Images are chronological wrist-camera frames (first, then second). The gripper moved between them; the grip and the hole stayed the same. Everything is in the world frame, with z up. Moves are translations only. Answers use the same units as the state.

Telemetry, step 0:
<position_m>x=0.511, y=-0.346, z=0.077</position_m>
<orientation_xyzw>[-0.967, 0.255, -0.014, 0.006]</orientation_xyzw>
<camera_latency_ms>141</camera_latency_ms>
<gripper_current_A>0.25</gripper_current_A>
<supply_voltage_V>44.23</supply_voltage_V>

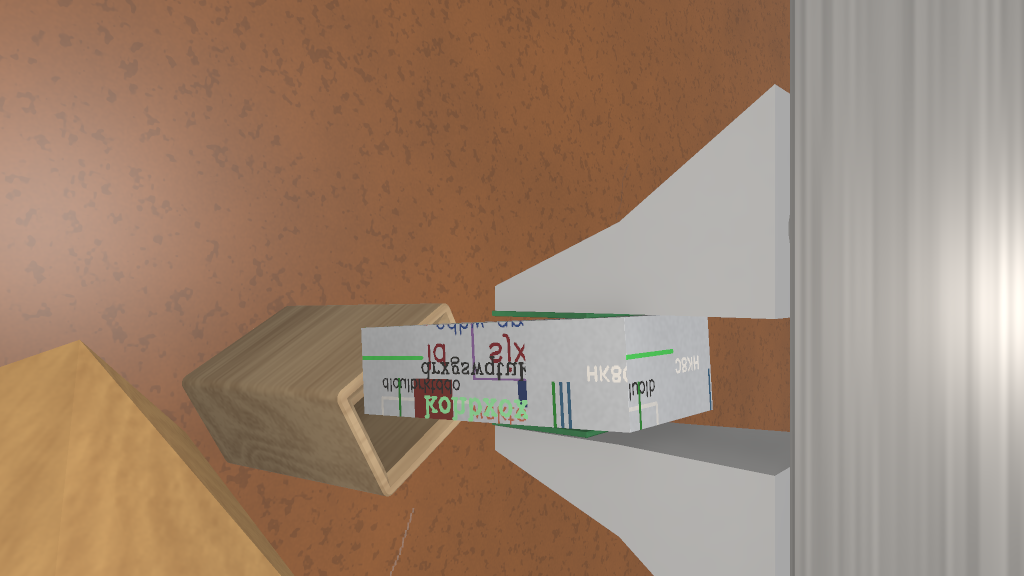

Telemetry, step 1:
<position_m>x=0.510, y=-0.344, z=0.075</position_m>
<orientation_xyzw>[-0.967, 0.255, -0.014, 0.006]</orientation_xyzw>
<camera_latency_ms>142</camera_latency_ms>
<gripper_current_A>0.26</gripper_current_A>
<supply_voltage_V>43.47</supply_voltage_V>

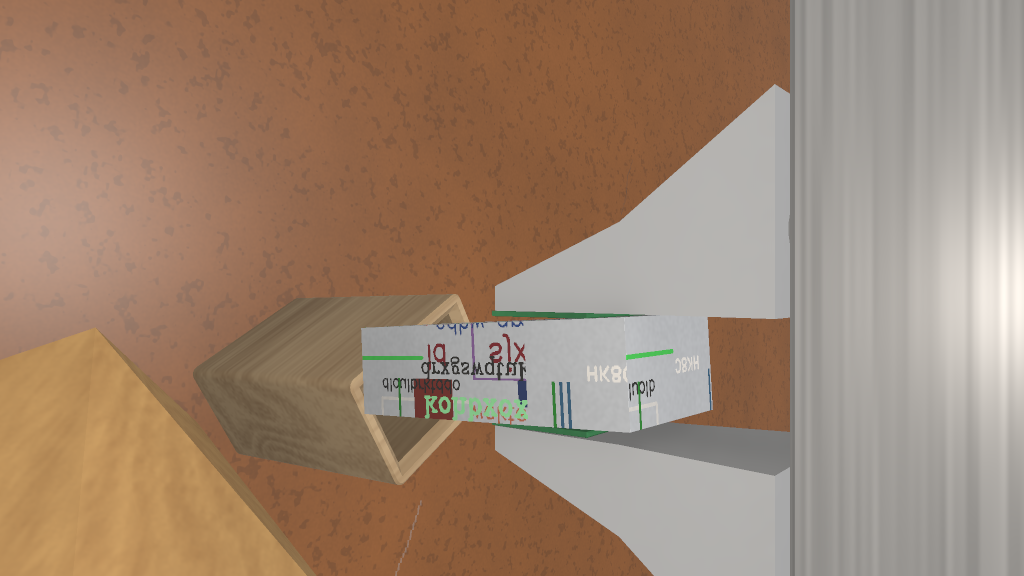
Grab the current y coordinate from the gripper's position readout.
-0.344
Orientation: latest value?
[-0.967, 0.255, -0.014, 0.006]
